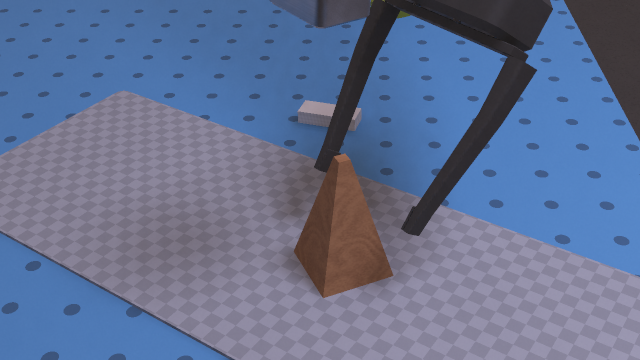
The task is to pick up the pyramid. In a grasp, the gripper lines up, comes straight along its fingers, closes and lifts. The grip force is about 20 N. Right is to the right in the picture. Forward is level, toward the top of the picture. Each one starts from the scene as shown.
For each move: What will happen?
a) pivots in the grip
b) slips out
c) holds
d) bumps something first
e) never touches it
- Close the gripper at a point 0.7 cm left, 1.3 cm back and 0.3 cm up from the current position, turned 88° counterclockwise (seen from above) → c
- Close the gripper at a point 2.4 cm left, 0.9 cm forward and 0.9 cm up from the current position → c
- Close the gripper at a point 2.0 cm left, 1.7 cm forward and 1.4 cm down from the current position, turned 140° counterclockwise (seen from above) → d
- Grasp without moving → b
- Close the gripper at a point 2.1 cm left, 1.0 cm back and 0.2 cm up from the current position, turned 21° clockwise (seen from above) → c
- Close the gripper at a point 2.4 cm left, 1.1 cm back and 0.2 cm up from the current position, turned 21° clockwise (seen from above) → c
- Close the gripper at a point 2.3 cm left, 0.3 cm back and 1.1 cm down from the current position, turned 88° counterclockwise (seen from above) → c
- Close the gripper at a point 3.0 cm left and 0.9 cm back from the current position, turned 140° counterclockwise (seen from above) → b
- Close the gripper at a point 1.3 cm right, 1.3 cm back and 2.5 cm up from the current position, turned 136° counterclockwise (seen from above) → e
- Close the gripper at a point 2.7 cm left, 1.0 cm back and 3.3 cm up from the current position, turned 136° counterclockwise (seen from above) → e
